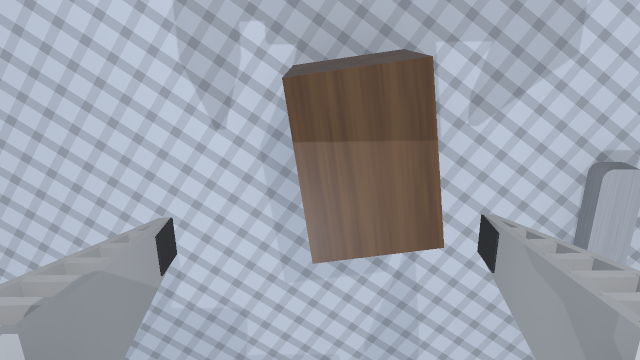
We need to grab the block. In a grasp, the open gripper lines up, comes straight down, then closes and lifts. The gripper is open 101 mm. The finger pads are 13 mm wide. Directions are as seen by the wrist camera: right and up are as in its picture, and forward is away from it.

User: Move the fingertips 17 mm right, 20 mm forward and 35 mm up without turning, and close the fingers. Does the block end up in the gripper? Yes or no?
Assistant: Yes
